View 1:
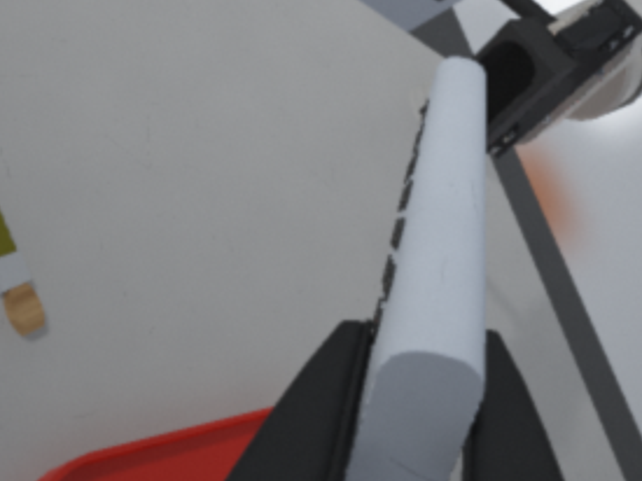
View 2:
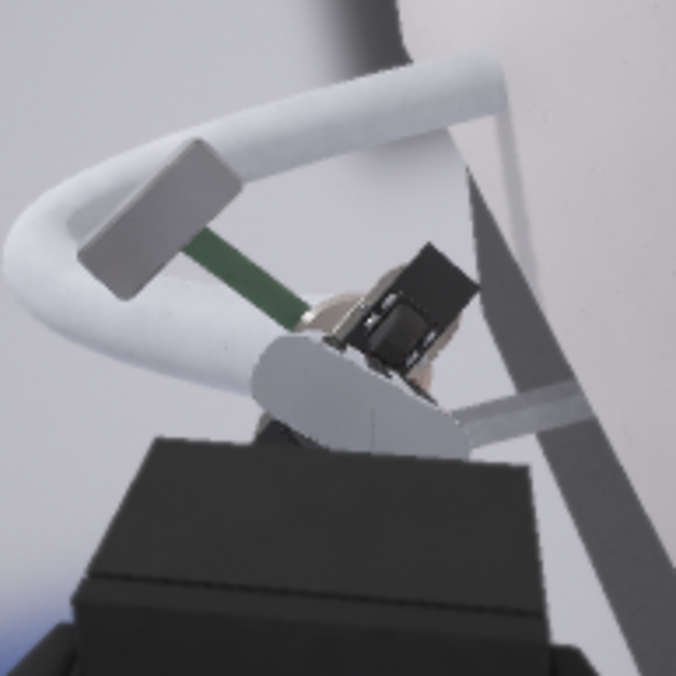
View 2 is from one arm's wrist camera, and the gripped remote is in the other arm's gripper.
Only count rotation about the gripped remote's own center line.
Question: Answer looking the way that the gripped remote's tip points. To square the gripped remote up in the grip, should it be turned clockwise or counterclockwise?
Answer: Counterclockwise
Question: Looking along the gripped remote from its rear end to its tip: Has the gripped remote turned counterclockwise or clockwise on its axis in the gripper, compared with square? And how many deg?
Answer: 12° clockwise
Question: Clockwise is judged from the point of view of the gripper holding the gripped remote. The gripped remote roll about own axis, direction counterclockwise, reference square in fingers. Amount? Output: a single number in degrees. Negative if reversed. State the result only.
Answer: -12
